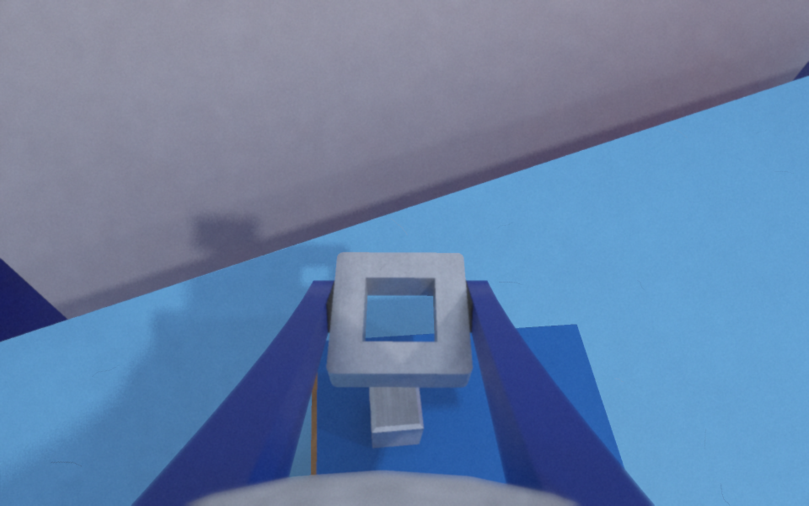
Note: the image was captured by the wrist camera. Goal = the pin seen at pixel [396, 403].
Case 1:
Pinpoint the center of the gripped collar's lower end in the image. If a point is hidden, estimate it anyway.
(400, 325)
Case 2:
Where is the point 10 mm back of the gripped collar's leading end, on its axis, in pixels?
(400, 308)
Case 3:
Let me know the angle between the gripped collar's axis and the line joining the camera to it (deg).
26
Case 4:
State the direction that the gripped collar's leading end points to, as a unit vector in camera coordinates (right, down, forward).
[-0.01, 0.56, 0.83]
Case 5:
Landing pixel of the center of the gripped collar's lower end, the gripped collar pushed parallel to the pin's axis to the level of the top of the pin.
(397, 347)
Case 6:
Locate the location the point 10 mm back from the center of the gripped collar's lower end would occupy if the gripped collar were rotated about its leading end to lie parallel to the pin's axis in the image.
(401, 308)
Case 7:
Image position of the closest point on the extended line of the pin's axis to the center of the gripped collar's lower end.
(398, 385)
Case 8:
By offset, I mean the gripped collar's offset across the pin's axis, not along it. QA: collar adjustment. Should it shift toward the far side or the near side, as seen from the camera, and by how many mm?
Near side, 17.9 mm
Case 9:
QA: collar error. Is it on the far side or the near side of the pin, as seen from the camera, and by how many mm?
Far side, 17.9 mm
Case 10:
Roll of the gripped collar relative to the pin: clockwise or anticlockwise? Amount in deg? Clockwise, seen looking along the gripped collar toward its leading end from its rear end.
6° clockwise
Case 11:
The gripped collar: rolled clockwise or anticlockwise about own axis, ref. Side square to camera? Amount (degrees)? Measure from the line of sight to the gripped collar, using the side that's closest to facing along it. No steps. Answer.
0°
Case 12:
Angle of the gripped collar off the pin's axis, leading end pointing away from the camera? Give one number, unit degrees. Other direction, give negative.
1
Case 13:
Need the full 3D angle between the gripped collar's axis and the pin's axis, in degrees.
3
